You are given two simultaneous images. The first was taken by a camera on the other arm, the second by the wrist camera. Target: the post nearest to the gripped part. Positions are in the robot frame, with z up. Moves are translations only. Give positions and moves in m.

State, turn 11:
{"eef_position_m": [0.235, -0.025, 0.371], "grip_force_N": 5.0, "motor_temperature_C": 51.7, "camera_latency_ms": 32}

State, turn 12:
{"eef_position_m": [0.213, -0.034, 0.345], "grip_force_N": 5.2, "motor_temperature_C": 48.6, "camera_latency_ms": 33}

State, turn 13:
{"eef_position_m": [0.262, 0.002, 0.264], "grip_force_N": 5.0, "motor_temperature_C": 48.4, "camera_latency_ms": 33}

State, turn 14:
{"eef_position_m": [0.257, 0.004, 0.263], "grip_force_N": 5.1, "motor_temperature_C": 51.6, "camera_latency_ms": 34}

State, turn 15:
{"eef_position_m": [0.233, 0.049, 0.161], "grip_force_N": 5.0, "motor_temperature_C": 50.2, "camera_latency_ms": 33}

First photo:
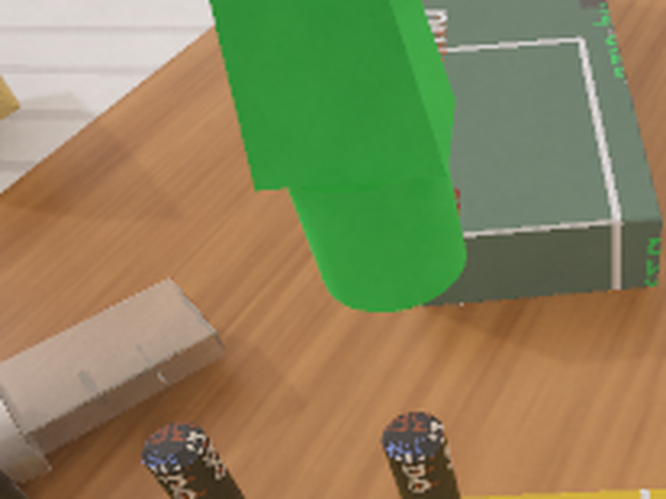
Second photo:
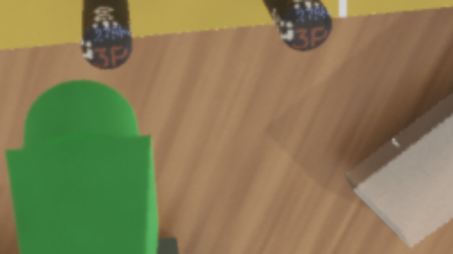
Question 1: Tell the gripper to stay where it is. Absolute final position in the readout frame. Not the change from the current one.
[0.233, 0.049, 0.161]
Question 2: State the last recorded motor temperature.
50.2 C
